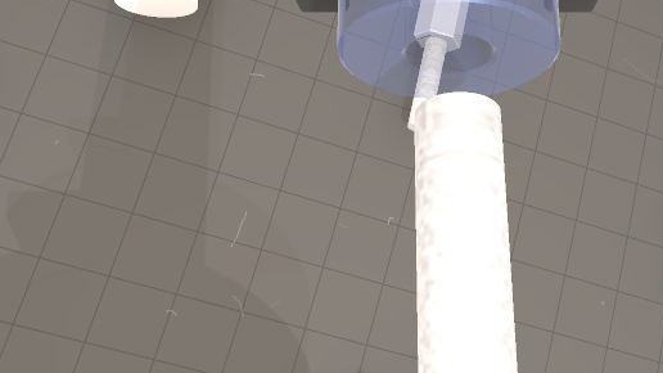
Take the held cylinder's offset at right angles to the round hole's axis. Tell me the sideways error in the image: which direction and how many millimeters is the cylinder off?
Right, 0.7 mm

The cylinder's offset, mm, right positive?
0.7 mm

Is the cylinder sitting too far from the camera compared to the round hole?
No

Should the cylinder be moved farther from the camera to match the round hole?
Yes

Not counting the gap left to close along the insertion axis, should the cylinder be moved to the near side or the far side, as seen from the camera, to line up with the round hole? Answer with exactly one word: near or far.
far

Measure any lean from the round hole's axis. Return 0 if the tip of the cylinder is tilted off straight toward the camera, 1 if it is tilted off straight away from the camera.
1
